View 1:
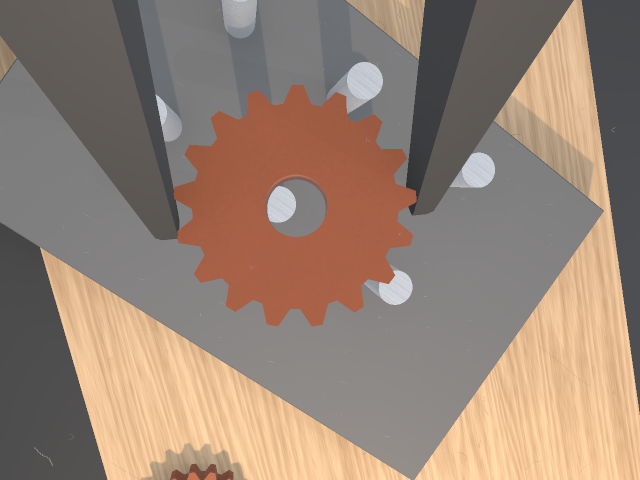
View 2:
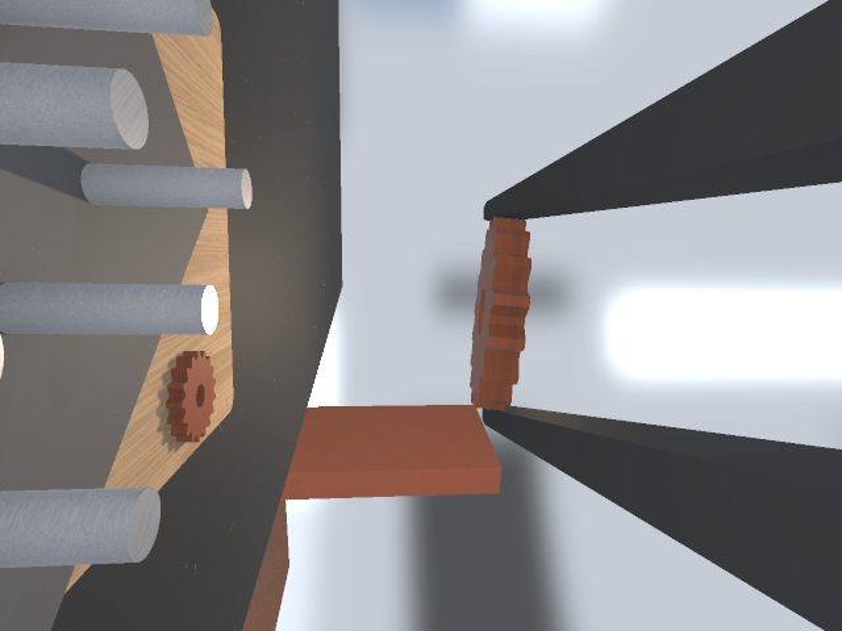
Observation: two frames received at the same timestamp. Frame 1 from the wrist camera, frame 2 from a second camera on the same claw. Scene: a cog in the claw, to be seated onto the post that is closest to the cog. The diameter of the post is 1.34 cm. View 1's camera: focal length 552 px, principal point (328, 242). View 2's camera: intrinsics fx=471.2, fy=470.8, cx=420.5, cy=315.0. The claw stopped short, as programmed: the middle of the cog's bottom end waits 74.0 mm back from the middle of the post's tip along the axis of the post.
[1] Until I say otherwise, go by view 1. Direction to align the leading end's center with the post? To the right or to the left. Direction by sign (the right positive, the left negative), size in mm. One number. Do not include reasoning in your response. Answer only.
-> 0.3
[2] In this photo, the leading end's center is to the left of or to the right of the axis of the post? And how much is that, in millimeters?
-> left, 0.3 mm
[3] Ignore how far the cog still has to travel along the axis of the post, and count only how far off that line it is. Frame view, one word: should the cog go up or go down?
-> down
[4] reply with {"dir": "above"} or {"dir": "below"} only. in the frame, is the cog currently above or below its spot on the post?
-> {"dir": "above"}
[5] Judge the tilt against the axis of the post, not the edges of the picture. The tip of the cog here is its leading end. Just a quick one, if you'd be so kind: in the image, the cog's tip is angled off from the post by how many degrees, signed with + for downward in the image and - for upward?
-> +7°
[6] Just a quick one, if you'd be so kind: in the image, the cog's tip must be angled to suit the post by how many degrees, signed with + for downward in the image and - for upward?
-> -7°
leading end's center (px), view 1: (296, 208)
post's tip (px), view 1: (277, 204)
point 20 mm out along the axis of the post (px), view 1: (281, 206)
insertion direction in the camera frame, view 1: [-0.15, -0.11, 0.98]
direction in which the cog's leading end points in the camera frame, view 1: [-0.05, 0.02, 1.00]
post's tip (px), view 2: (210, 309)
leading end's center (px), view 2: (481, 312)
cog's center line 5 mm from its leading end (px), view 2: (499, 314)
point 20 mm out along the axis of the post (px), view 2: (286, 310)
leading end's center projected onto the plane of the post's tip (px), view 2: (207, 310)
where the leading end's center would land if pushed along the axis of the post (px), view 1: (276, 198)
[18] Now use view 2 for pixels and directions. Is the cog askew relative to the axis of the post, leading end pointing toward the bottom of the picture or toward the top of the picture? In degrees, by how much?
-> up, 5°
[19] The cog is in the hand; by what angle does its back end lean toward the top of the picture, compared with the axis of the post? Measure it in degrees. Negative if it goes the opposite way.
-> -5
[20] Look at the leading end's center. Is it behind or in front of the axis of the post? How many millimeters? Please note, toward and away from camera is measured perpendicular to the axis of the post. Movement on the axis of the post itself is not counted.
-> in front, 2.0 mm
